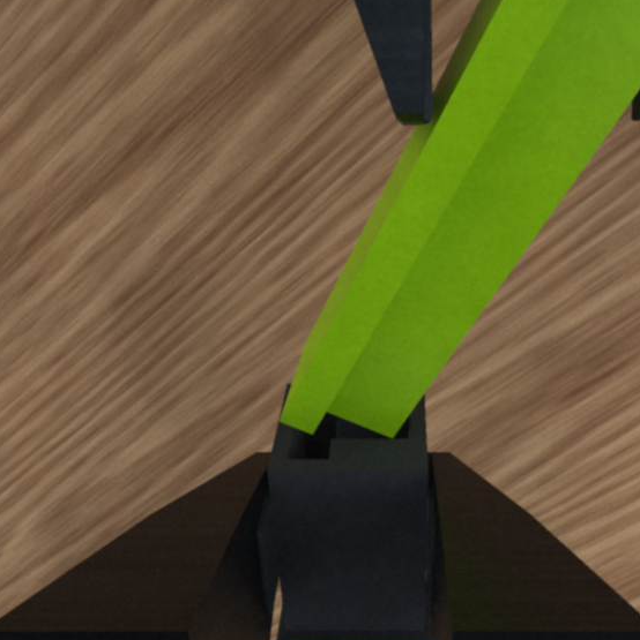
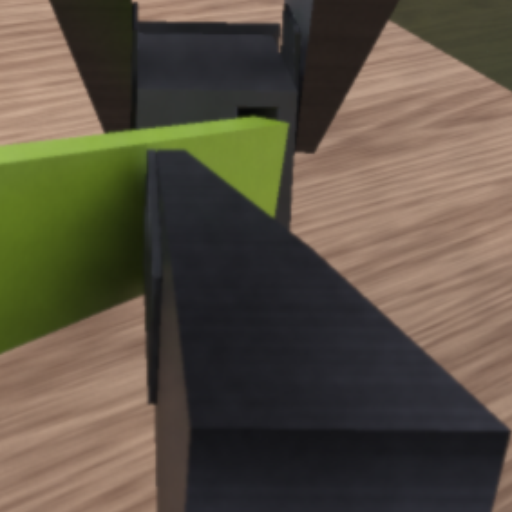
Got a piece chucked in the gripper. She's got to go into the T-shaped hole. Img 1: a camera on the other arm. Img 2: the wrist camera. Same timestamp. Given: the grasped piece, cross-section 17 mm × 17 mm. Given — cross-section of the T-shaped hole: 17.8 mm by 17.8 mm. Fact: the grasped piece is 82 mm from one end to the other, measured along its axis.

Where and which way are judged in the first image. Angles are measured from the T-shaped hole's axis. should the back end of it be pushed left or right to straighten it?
left

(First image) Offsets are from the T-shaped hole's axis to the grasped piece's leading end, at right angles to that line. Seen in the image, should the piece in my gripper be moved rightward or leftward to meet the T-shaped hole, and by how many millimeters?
Rightward, 1 mm

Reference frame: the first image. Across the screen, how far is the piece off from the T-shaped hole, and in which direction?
1 mm to the left

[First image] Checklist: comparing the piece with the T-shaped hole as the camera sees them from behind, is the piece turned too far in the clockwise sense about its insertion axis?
Yes

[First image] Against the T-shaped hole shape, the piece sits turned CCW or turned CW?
CW

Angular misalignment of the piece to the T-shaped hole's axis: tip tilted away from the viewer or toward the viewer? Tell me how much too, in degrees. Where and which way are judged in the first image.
away, 17 degrees

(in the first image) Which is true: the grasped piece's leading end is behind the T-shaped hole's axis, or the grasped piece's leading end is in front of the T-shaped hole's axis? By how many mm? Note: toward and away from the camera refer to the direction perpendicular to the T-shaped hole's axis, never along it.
in front, 1 mm
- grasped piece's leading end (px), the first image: (343, 404)
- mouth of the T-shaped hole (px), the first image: (352, 423)
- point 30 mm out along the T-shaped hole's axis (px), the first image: (344, 243)
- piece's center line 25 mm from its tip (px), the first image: (411, 291)
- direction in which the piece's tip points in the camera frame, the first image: [-0.41, 0.63, 0.66]
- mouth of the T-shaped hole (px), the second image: (214, 165)
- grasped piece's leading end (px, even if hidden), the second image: (225, 170)
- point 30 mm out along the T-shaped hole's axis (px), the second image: (229, 248)
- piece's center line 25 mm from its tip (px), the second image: (157, 185)
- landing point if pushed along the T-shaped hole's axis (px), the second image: (223, 161)
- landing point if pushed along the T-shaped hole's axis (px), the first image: (344, 425)

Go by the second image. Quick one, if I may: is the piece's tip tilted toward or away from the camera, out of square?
Away

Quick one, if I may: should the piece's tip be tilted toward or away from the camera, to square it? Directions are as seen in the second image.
Toward
